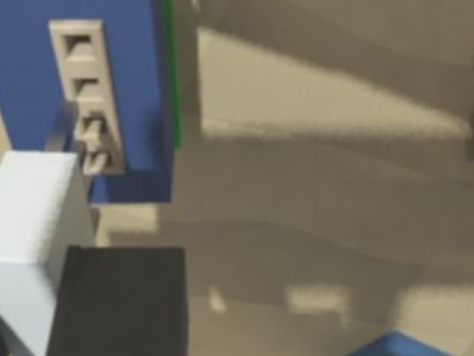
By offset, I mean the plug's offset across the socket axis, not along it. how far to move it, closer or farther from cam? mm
closer, 5.6 mm
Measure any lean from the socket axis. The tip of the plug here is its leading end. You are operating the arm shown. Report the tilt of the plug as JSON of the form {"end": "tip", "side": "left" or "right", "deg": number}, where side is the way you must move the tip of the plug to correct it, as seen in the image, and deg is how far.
{"end": "tip", "side": "left", "deg": 3}
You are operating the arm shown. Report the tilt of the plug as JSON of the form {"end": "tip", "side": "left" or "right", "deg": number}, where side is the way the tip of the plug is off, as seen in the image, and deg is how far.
{"end": "tip", "side": "right", "deg": 3}
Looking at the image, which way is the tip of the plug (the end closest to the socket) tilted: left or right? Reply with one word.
right
